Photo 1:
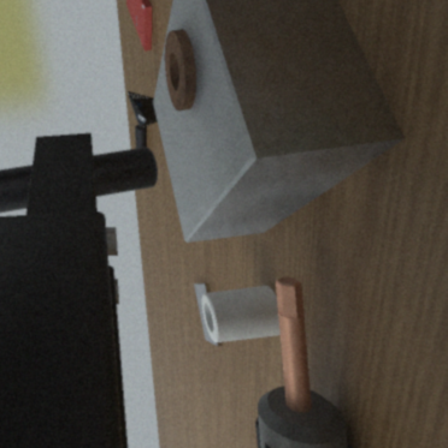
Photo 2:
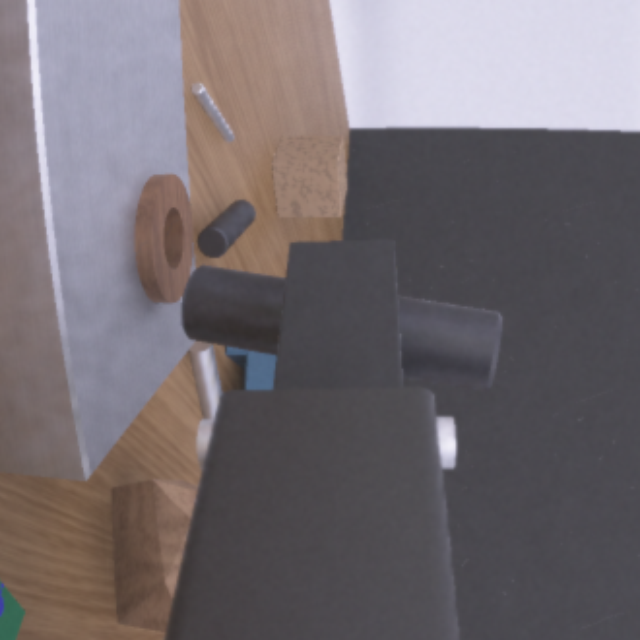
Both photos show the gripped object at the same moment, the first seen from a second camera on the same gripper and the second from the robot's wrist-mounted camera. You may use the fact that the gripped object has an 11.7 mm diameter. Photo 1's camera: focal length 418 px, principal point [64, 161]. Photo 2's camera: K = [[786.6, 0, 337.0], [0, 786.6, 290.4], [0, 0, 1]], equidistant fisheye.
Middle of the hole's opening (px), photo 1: [174, 71]
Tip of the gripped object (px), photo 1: [151, 166]
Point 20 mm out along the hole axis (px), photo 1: [111, 80]
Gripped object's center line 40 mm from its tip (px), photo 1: [11, 189]
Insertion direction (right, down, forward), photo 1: [0.99, -0.14, -0.05]
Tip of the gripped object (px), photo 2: [193, 301]
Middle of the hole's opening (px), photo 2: [174, 238]
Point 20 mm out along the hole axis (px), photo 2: [273, 237]
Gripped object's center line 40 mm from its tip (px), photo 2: [452, 345]
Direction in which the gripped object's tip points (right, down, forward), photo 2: [-0.98, -0.16, 0.16]
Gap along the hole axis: 13.5 mm
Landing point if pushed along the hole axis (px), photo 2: [113, 300]
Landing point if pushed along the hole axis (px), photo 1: [199, 160]

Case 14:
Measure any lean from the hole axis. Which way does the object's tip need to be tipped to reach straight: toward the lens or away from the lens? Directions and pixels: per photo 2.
Toward the lens, by 2°.

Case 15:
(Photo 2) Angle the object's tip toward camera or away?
toward

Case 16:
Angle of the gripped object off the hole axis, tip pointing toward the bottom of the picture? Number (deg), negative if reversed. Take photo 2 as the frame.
-8

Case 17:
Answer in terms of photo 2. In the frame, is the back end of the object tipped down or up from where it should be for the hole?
down

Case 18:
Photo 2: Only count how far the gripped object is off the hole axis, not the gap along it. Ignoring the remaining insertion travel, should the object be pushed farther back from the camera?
Yes.

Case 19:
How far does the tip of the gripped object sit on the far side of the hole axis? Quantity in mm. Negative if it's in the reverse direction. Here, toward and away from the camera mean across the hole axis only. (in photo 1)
-16.8

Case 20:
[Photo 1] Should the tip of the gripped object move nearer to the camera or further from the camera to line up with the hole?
Further
